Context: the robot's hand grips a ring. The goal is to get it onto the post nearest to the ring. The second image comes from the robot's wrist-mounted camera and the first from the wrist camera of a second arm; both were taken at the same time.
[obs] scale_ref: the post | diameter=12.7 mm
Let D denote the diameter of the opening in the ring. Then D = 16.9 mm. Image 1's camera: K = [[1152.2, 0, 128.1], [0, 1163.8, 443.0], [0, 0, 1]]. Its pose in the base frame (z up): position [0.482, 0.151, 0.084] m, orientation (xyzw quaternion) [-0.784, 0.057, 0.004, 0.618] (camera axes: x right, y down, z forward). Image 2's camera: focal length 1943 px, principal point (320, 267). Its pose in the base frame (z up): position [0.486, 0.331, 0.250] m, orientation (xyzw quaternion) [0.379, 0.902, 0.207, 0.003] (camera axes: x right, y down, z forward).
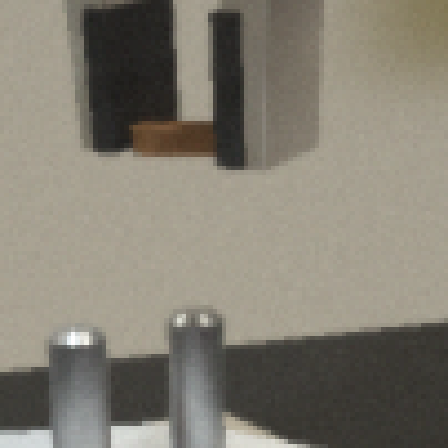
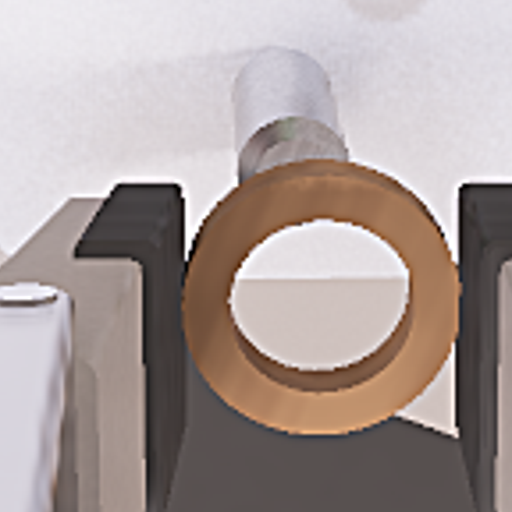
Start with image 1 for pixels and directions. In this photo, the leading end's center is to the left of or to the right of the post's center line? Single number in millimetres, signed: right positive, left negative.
-0.2
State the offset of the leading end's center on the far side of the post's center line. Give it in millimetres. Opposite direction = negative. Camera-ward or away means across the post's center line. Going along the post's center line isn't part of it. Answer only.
0.5
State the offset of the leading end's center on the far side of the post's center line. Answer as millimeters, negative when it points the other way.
0.5
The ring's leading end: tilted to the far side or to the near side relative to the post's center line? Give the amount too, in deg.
0.0 deg
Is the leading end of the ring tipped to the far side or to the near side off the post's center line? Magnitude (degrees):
0.0 deg
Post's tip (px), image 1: (195, 310)
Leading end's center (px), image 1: (192, 151)
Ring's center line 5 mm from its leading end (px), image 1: (192, 126)
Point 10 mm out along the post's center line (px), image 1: (195, 264)
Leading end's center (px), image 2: (318, 287)
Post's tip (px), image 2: (295, 177)
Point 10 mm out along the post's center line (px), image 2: (300, 205)
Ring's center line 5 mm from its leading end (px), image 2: (322, 306)
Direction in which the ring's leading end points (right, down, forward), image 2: [-0.06, -0.34, 0.94]
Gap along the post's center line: 33.6 mm
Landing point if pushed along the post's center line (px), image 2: (300, 179)
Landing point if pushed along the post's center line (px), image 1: (194, 310)
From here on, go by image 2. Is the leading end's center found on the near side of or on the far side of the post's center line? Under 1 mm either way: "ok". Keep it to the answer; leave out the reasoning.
ok
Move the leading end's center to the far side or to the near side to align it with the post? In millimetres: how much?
Near side, 0.4 mm
